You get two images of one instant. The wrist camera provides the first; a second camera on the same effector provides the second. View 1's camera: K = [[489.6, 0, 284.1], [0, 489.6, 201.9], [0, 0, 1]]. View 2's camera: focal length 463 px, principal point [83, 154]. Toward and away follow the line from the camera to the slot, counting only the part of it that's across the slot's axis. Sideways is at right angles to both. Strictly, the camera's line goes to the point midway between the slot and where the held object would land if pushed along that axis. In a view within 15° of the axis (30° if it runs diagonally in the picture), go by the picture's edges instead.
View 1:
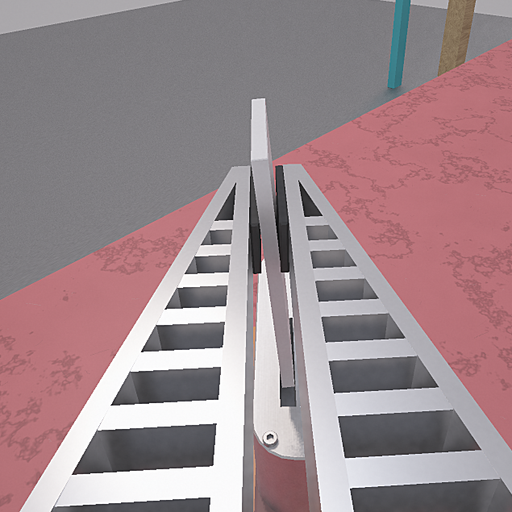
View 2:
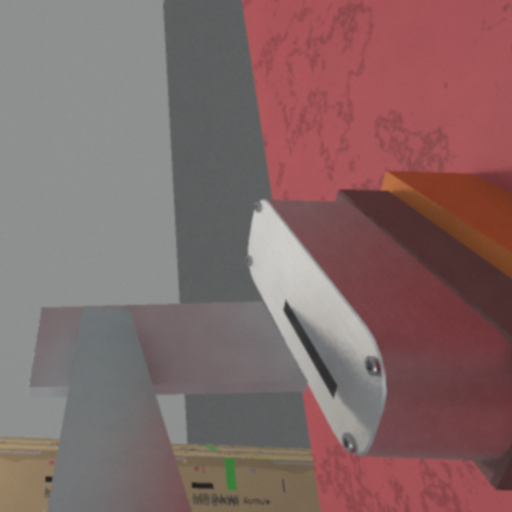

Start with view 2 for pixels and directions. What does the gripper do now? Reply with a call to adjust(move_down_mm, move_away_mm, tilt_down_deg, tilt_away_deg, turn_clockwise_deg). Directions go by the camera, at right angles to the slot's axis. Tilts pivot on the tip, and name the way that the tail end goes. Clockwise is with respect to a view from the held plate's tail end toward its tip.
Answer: adjust(0.3, -0.9, -3, -2, 2)
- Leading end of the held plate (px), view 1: [285, 341]
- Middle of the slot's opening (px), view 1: [286, 358]
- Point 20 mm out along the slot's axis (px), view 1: [285, 313]
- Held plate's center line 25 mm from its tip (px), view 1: [278, 282]
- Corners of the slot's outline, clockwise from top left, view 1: [279, 318], [292, 317], [296, 406], [280, 407]
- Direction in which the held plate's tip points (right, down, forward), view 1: [0.08, 0.83, 0.54]
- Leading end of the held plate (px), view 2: [282, 341]
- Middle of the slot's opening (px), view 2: [306, 343]
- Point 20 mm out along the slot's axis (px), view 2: [239, 340]
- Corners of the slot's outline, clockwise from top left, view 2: [285, 298], [337, 385], [333, 399], [283, 310]
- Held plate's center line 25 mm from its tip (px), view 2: [198, 343]
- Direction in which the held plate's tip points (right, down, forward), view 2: [1.00, -0.04, -0.03]
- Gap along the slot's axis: 7 mm
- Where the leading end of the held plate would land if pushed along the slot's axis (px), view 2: [305, 342]
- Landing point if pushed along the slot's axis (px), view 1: [285, 355]
